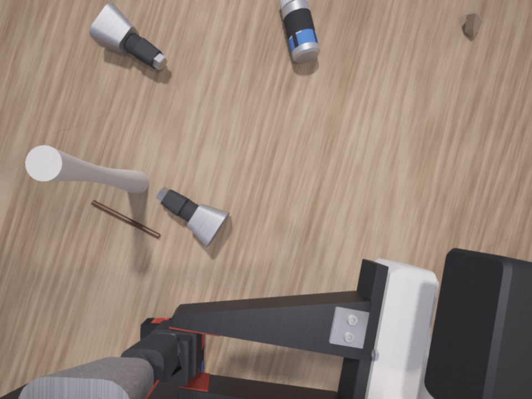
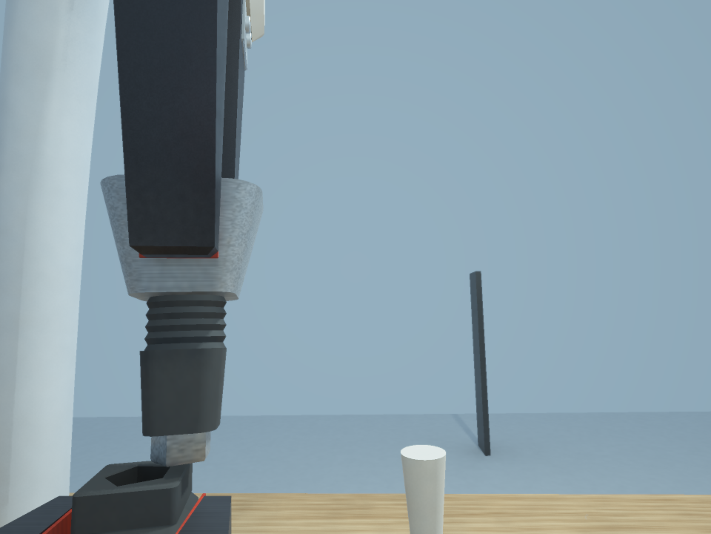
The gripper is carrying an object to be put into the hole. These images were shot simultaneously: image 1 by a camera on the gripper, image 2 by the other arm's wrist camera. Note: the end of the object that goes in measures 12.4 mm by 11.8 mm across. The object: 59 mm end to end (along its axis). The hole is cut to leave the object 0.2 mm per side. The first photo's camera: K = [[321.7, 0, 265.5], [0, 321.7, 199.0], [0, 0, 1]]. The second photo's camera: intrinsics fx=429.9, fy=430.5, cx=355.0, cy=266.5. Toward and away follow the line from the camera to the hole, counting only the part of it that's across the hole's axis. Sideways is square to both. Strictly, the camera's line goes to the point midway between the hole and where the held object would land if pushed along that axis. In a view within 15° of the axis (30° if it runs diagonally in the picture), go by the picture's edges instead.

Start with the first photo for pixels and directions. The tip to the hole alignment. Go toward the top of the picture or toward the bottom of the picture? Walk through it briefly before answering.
Tip at (166, 345), hole at (166, 364)
Gap along the axis ≈ 2.5 mm
Pushed straight in, it lands at (168, 343)
Its miss has a component of 20.9 px toward the top of the picture
Scale that way ≈ 2.36 px/mm
Offset = 20.9 / 2.36 = 8.9 mm
So: Down
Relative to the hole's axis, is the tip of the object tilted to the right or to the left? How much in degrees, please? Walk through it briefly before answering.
Tip at (166, 345)
30 mm back along its center line: (132, 384)
If it were straight, that would be at (138, 384)
The difference has a component of 6.1 px to the left
At about 3.03 px/mm, that's 6.1 / 3.03 = 2.0 mm
Its tail end leans asin(2.0 / 30) = 4° that way, so its tip points to the right
So: 4° right
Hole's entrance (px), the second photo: (139, 473)
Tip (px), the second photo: (182, 459)
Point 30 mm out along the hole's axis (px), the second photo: (144, 332)
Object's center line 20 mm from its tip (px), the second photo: (185, 364)
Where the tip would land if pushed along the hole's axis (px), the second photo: (182, 471)
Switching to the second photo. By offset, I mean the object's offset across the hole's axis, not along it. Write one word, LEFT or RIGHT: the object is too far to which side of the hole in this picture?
RIGHT
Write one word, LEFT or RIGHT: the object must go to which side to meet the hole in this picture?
LEFT
